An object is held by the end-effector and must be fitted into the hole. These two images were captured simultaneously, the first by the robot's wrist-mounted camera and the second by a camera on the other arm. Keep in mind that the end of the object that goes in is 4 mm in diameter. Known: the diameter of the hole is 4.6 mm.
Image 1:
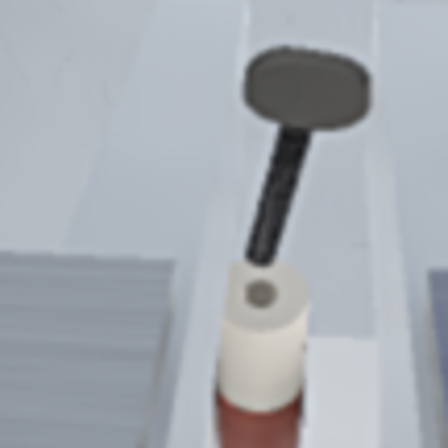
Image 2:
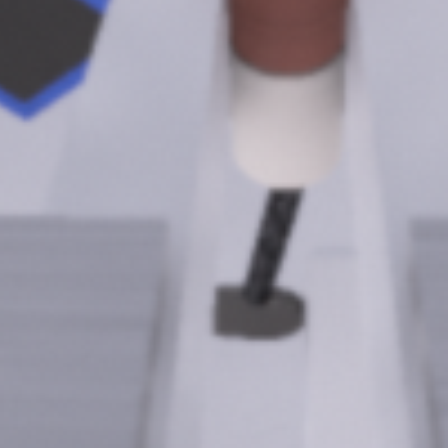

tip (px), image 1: (259, 256)
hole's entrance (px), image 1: (261, 293)
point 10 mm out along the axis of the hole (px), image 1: (261, 244)
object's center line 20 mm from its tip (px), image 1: (290, 148)
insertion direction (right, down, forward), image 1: [-0.04, 0.70, 0.71]
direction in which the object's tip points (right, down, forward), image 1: [-0.21, 0.69, 0.70]
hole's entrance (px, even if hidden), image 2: (287, 144)
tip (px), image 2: (289, 180)
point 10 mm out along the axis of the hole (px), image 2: (287, 198)
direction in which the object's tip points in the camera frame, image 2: [0.17, -0.65, -0.74]
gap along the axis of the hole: 7.1 mm
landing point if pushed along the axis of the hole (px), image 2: (289, 142)
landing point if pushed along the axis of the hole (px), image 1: (259, 291)
